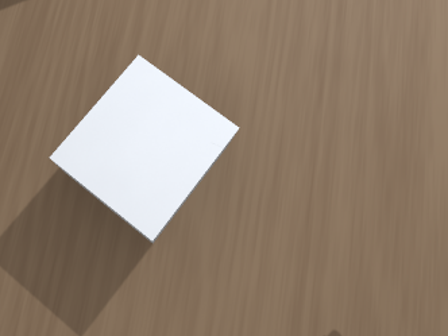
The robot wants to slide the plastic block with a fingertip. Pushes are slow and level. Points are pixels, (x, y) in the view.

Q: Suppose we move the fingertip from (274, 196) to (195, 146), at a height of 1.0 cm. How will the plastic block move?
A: It slides, and turns counterclockwise by about 15° (seen from above).
